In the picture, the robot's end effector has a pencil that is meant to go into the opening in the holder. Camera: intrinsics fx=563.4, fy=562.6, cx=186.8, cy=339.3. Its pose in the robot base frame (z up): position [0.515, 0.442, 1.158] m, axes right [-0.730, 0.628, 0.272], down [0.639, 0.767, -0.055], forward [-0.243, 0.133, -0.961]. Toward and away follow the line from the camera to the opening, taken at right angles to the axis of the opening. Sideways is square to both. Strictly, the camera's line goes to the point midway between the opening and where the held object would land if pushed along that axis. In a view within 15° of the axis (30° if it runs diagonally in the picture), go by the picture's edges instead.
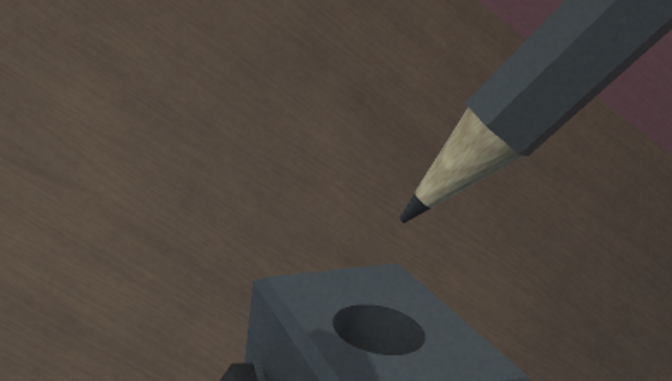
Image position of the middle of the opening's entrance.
[378, 328]
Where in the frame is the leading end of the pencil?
[402, 220]
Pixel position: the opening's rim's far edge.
[383, 306]
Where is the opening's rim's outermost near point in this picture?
[371, 352]
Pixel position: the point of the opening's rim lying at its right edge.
[425, 339]
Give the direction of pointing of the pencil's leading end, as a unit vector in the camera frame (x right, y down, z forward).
[-0.52, 0.59, 0.61]
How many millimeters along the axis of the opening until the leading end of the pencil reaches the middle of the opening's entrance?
17 mm
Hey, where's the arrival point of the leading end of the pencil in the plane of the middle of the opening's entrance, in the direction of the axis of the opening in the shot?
[376, 319]
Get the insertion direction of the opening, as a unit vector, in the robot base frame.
[0.40, 0.69, -0.61]
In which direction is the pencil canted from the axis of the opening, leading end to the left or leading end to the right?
Left
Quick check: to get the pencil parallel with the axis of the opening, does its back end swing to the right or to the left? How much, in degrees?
Left, 32°
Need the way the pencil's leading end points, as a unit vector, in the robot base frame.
[0.61, 0.21, -0.76]
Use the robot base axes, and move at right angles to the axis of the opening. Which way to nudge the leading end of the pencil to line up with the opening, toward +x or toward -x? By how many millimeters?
+x, 2 mm
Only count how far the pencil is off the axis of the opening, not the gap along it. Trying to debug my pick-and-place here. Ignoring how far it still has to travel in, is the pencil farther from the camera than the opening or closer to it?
Farther
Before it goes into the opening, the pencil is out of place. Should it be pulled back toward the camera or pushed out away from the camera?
Pulled back
